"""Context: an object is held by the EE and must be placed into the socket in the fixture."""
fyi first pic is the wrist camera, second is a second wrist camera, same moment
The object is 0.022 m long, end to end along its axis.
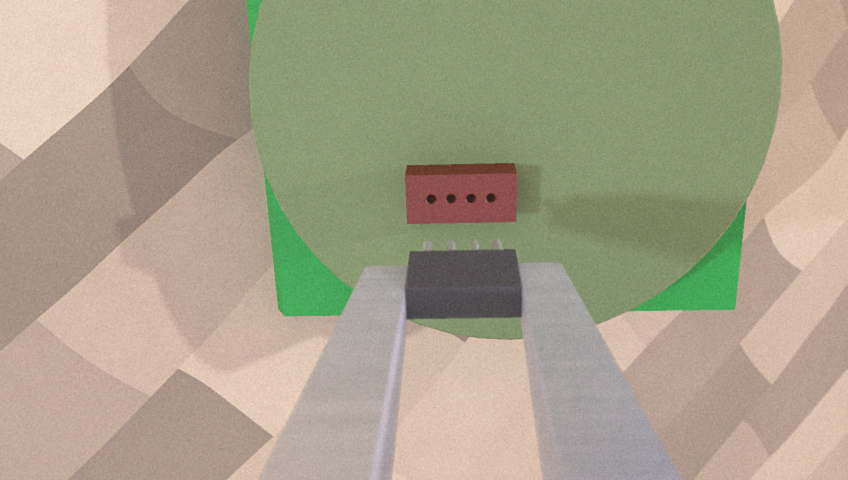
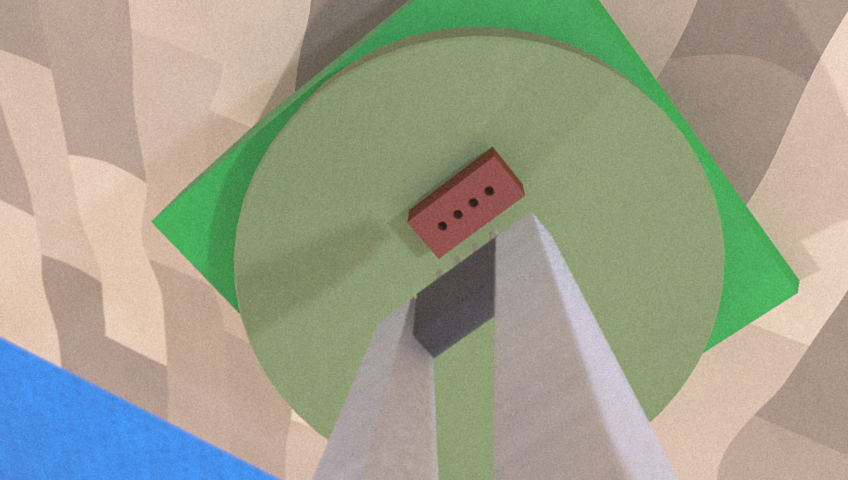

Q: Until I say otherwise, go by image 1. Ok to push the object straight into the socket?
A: Yes. It's lined up and straight, so guide it straight in.
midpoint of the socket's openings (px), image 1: (461, 199)
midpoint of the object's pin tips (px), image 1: (462, 243)
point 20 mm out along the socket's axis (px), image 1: (461, 239)
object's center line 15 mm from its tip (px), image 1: (463, 283)
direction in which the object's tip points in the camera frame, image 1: [0.03, -0.35, 0.94]
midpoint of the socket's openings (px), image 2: (465, 209)
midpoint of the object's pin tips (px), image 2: (466, 253)
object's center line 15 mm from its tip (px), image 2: (467, 294)
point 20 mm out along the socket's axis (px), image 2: (467, 250)
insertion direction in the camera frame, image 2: [0.04, -0.35, 0.93]
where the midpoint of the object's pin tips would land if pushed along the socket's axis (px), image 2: (465, 208)
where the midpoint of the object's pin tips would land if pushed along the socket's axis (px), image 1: (461, 199)
